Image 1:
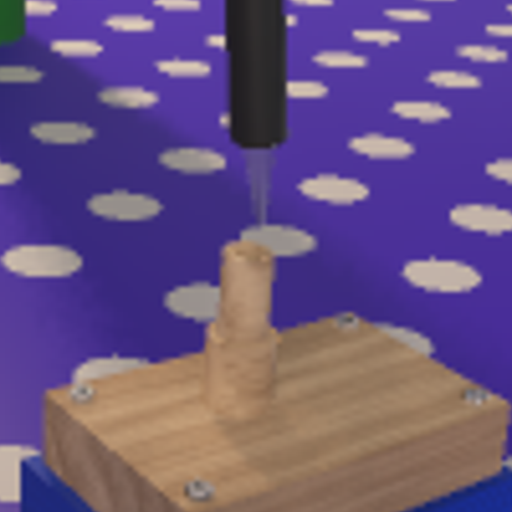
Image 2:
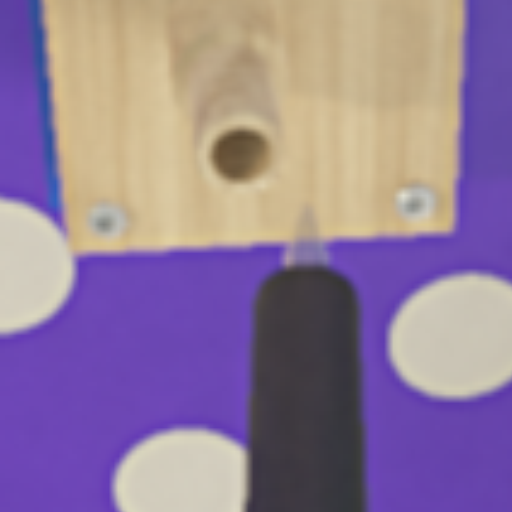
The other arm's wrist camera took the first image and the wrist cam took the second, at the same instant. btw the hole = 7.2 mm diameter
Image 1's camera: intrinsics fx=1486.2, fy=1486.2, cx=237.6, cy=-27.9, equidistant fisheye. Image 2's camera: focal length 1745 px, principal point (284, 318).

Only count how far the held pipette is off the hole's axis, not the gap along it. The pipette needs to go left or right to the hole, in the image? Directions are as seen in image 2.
Left

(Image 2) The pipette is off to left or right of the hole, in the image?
Right

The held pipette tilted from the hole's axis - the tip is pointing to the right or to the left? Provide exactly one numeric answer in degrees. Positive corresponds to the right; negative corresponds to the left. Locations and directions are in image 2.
6

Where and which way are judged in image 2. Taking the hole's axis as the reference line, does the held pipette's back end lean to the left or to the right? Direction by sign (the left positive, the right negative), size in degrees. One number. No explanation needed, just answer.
6

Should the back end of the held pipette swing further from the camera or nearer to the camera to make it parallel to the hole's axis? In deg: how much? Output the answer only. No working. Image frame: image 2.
2° nearer

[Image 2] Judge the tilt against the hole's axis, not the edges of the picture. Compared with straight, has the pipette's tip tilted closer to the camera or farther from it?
Closer to the camera.

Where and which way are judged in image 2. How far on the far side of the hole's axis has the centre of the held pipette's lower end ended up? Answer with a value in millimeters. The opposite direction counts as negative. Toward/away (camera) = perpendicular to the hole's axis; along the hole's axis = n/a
3

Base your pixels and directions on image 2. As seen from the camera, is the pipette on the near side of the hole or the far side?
far
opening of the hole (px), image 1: (248, 250)
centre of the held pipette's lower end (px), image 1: (261, 227)
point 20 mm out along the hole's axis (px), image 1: (256, 154)
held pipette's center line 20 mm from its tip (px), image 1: (258, 125)
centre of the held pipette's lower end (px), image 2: (306, 207)
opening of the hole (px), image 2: (241, 155)
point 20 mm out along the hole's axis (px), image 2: (255, 252)
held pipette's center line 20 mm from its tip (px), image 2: (306, 320)
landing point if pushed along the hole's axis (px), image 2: (299, 172)
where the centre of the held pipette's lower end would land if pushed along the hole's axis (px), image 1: (258, 264)

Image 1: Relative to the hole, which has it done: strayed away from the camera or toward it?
toward

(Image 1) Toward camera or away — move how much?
7 mm away from the camera.

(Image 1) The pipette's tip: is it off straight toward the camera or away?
Toward, by 3°.

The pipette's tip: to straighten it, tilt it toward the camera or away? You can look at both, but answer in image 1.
Away, by 3°.
